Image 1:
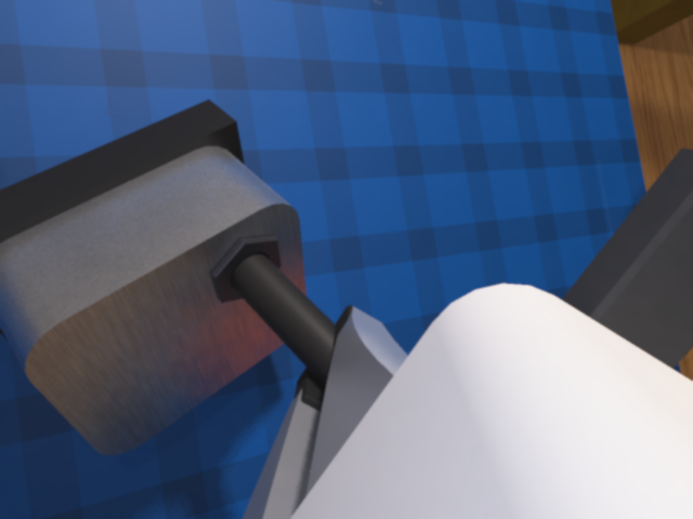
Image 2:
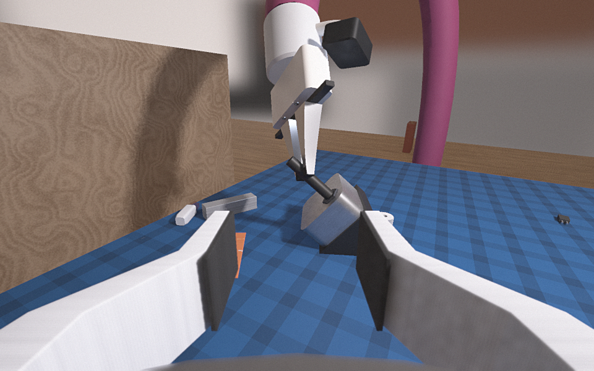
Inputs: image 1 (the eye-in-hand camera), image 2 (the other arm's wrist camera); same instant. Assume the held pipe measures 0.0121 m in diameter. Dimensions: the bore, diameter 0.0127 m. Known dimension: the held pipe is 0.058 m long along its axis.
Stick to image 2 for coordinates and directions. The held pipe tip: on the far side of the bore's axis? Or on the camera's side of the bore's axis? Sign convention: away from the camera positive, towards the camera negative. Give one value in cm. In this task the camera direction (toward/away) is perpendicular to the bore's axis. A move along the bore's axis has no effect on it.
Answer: 0.0

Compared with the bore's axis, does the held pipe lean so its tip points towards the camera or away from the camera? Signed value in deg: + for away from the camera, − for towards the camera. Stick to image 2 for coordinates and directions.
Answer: 0

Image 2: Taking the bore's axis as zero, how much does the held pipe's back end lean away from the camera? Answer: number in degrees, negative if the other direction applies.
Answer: 0
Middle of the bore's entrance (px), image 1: (250, 271)
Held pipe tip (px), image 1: (250, 272)
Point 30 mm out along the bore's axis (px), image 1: (321, 344)
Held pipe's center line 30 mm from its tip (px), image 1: (321, 345)
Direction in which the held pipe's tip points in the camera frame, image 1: [-0.66, -0.58, 0.48]
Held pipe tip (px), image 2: (329, 195)
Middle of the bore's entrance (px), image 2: (329, 195)
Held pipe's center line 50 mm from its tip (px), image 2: (295, 165)
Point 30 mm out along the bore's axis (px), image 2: (309, 177)
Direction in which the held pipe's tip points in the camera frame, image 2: [0.74, 0.65, 0.19]
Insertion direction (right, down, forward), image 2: [0.74, 0.64, 0.19]
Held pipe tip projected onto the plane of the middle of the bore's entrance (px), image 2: (329, 195)
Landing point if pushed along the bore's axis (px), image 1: (249, 272)
